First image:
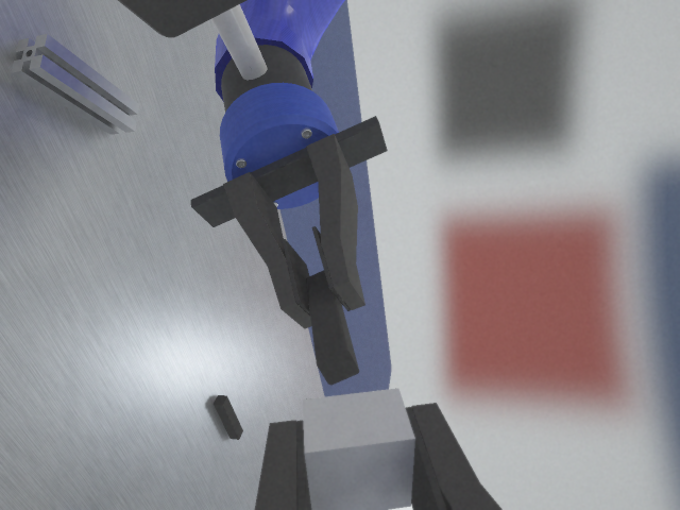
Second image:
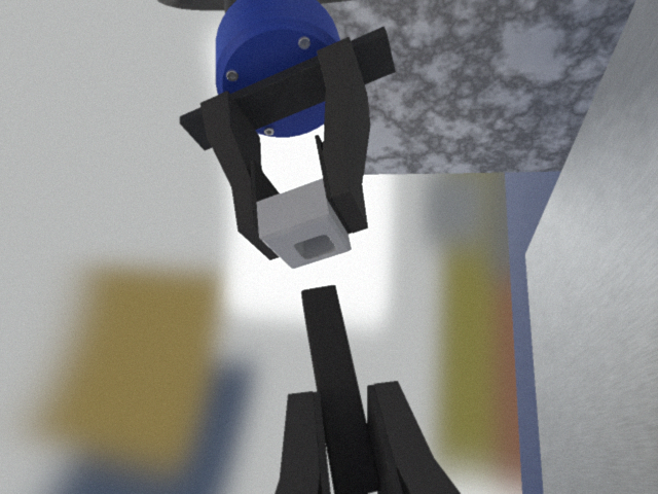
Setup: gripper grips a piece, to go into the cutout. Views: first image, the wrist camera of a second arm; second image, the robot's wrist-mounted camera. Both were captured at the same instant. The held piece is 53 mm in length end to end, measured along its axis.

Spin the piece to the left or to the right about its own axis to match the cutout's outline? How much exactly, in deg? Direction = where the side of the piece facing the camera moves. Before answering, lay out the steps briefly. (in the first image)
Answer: Across its tip, its midline runs from (322, 374) to (354, 360)
Matched to the cutout, that would run from (320, 370) to (355, 365)
So it's rolled about 21° to the left
Answer: Right, 21°

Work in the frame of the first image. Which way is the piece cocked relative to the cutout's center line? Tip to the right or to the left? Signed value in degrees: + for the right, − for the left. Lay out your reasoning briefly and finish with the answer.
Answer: Tip at (338, 367)
50 mm back along its center line: (322, 287)
If it were straight, that would be at (325, 284)
The difference has a component of 3.7 px to the left
At about 2.36 px/mm, that's 3.7 / 2.36 = 1.6 mm
Its tail end leans asin(1.6 / 50) = 2° that way, so its tip points to the right
Answer: +2

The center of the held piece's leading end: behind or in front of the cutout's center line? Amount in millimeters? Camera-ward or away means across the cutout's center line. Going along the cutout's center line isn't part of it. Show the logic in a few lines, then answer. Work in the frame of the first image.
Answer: The first image: tip at (338, 367), cutout at (346, 430)
The second image: tip at (318, 294), cutout at (315, 247)
Let g be the gap along the axis, d the offset away from the first image's camera, and s the offset to the right in the first image
s ≈ 0.4 mm
In the first image it looks 18.0 mm out along the axis: 0.78 g - 0.62 d = 18.0
In the second image it looks 14.5 mm out along the axis: 0.85 g + 0.51 d + 0.12 s = 14.5
Solving: g = 19.6 mm, d = -4.4 mm
Answer: In front, 4.4 mm

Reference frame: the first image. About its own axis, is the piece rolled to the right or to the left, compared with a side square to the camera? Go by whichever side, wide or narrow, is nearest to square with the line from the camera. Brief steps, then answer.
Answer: Across its tip, its midline runs from (322, 374) to (354, 360)
Square to the camera, that would run from (321, 371) to (355, 364)
So it's rolled about 15° to the left
Answer: Left
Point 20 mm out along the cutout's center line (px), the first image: (338, 377)
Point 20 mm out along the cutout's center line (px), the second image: (324, 300)
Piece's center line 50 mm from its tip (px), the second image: (354, 478)
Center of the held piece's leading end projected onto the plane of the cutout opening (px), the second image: (310, 242)
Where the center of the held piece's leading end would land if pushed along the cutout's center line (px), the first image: (346, 419)

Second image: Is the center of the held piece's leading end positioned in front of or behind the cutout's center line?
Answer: In front

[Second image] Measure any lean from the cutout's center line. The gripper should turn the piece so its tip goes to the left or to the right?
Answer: So the tip goes to the right.

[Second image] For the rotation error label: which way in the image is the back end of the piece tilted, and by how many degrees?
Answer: Right, 2°
